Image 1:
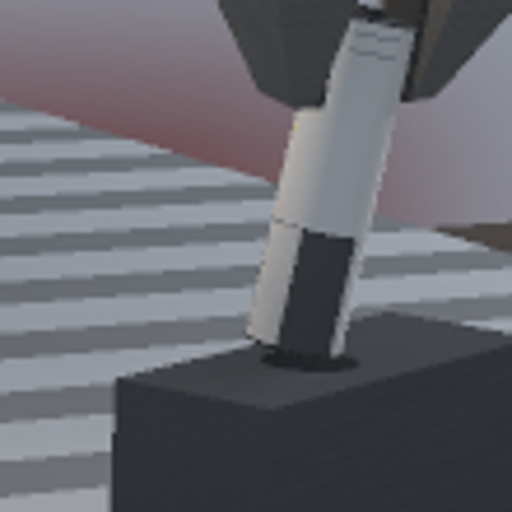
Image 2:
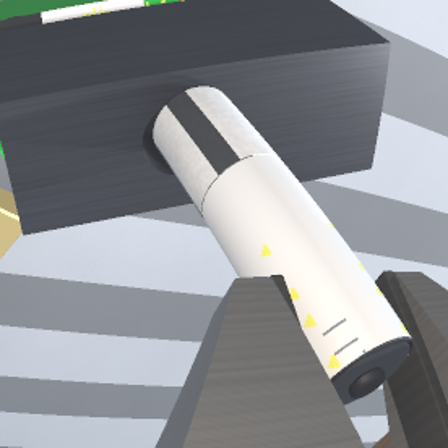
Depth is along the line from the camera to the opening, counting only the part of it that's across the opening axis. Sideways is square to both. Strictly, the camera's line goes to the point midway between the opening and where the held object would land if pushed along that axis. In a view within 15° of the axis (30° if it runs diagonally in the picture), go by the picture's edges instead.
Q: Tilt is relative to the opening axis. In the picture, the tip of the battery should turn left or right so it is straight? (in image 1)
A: right
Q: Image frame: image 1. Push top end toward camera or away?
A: toward
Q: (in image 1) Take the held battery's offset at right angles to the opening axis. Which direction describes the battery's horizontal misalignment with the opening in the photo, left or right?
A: Left
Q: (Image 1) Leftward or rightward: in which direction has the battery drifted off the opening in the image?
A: Leftward
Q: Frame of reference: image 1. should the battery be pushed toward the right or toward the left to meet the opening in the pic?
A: toward the right
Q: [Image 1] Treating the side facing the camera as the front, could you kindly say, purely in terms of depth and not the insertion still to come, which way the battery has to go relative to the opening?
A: Toward the front
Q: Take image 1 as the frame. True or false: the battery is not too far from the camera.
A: False
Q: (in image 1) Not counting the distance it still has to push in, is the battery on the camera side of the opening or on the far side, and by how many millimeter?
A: On the far side, 2.9 mm.
